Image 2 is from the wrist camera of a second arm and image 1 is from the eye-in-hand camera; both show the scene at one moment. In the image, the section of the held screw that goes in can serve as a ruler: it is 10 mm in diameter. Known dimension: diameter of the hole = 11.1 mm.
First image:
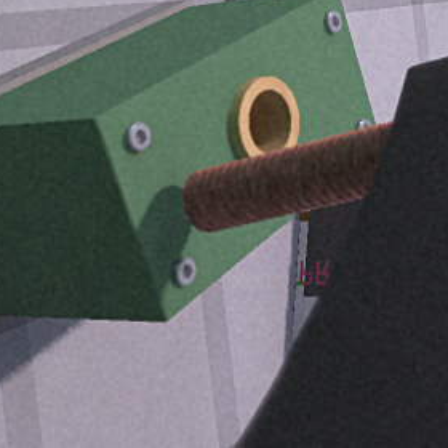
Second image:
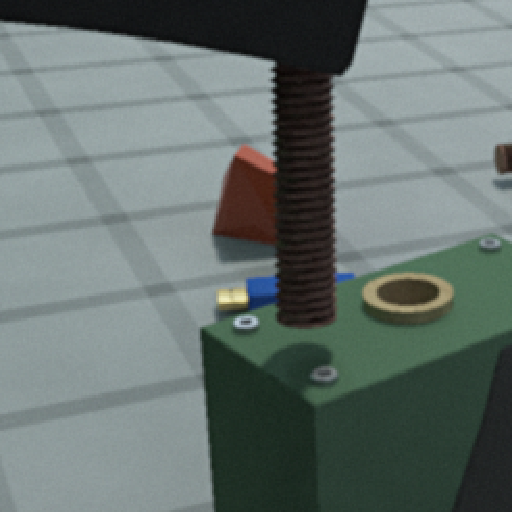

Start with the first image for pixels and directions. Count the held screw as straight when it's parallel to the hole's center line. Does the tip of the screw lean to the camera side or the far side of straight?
It leans to the camera side, by 3°.
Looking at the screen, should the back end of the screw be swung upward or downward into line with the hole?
downward
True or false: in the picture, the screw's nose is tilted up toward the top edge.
False
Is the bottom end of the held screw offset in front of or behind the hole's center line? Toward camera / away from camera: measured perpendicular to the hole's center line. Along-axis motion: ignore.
in front
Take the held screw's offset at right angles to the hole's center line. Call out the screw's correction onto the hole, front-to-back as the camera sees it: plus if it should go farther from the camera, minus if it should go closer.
+19.5 mm
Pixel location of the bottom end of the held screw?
(203, 201)
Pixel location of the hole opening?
(270, 121)
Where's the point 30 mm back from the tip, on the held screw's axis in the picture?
(368, 162)
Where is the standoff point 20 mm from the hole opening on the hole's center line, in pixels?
(367, 115)
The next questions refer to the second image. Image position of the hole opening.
(408, 291)
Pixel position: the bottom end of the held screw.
(306, 320)
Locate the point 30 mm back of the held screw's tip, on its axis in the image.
(303, 135)
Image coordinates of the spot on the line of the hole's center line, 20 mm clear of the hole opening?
(407, 185)
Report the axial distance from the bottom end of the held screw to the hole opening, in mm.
3.2 mm
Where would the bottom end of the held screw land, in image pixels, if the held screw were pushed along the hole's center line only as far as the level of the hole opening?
(307, 337)
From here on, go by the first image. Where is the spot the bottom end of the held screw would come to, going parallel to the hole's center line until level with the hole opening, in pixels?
(187, 201)
